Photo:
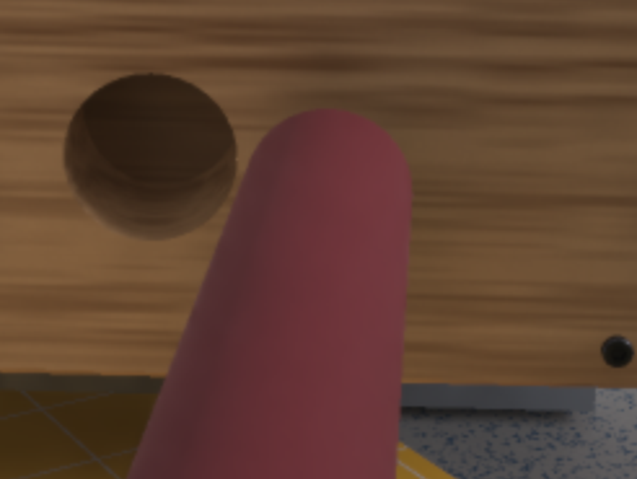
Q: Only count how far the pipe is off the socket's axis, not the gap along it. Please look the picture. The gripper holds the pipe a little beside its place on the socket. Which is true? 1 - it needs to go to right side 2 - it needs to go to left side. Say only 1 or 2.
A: 2
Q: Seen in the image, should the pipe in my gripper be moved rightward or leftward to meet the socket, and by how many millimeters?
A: Leftward, 22 mm
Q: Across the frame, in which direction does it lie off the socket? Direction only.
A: right
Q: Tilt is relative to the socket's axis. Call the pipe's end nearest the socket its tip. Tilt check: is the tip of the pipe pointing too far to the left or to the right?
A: right
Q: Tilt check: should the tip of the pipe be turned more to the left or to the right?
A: left
